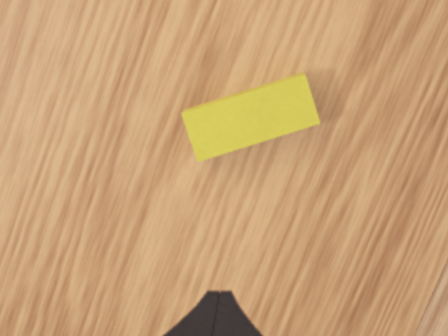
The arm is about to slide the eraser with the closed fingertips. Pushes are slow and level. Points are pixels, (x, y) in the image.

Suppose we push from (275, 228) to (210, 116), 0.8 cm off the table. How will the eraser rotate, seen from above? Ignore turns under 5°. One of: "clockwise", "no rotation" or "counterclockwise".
clockwise

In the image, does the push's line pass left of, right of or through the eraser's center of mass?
Left of it

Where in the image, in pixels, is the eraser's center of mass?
(251, 116)

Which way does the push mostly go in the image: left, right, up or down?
up
